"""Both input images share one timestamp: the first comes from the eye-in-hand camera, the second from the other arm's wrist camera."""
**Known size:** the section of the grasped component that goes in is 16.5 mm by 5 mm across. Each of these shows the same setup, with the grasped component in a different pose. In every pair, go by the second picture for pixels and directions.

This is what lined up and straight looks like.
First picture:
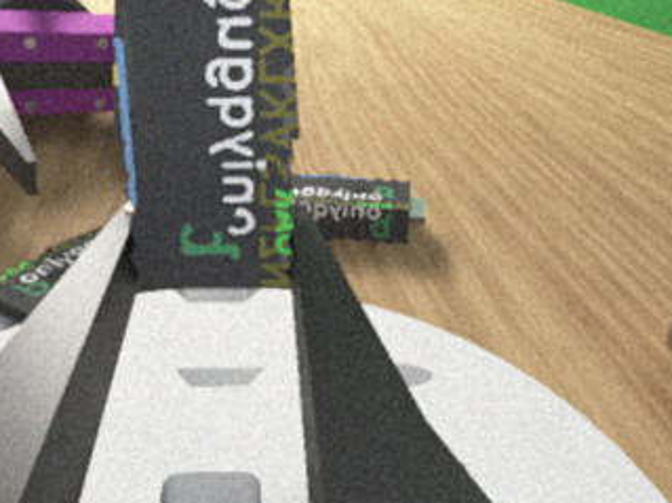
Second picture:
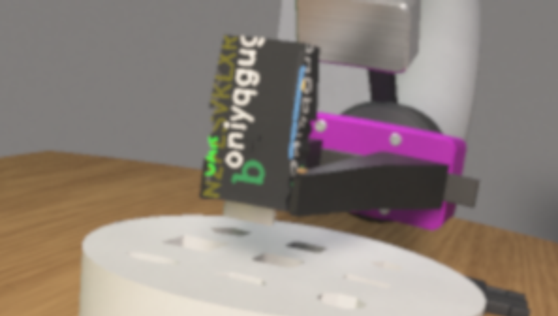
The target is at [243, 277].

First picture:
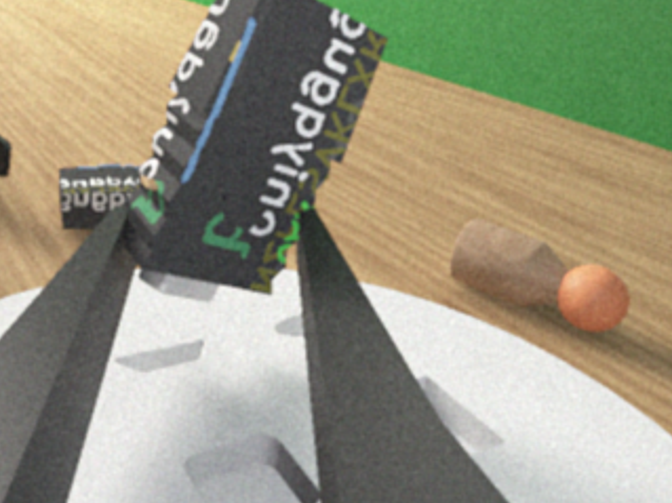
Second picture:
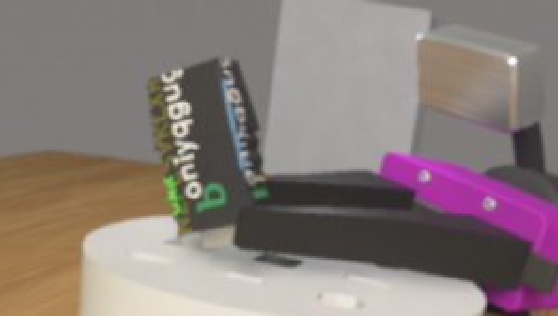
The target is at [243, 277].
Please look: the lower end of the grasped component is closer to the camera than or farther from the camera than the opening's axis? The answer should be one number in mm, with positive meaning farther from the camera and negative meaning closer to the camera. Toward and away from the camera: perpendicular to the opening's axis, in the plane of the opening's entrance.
-2.1
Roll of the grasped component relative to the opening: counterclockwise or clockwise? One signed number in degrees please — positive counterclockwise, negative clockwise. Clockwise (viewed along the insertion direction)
-2
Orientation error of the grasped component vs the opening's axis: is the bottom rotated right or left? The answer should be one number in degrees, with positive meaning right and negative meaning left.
19
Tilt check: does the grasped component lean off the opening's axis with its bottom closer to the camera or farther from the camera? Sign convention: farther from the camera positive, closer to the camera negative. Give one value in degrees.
-10

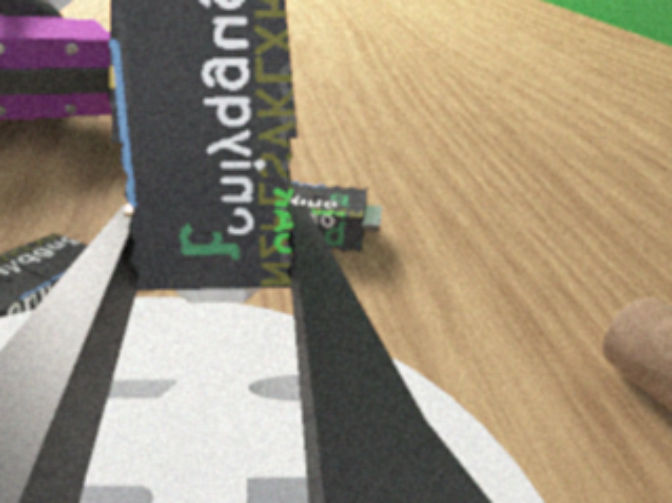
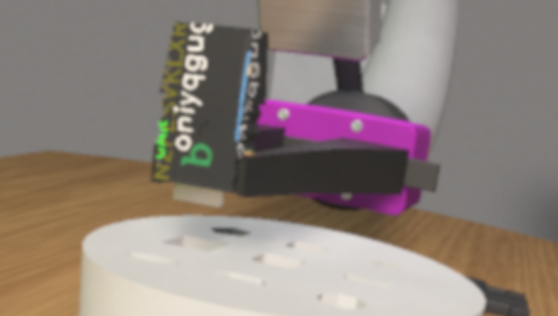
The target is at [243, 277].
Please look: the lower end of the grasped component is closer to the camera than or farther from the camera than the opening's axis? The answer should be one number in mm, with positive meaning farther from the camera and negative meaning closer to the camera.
6.6
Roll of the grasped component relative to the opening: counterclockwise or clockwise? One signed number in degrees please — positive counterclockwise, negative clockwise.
0
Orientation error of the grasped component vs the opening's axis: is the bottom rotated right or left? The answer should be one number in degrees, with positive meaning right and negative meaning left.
-1
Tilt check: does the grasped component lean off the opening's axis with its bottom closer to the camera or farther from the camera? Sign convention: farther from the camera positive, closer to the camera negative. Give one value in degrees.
0

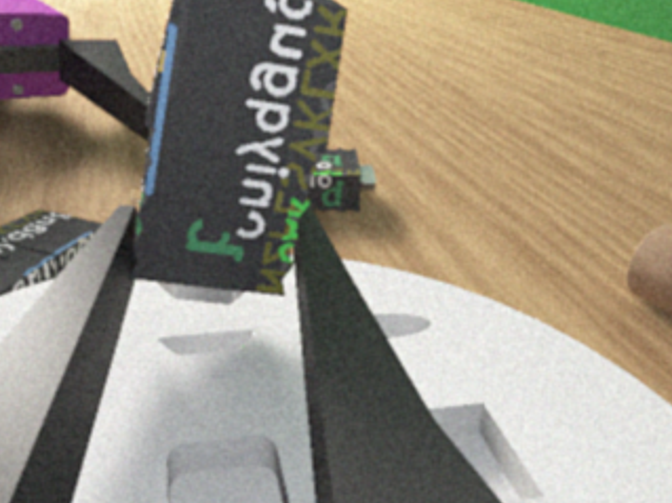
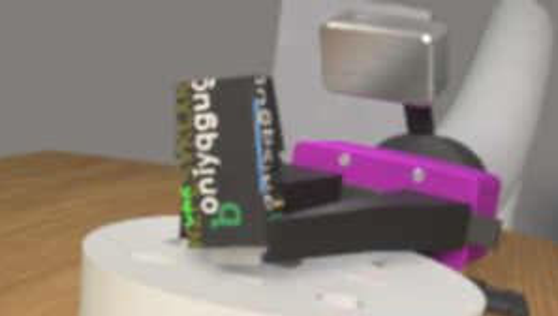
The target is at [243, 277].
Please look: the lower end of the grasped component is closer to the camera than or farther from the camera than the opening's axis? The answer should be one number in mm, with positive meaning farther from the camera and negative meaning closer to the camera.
-6.1
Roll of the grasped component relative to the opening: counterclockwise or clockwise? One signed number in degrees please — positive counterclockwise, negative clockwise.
-2
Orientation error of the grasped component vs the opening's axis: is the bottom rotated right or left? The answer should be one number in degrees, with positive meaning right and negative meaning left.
11
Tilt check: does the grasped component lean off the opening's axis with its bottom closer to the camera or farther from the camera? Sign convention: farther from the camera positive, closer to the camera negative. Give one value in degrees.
-4
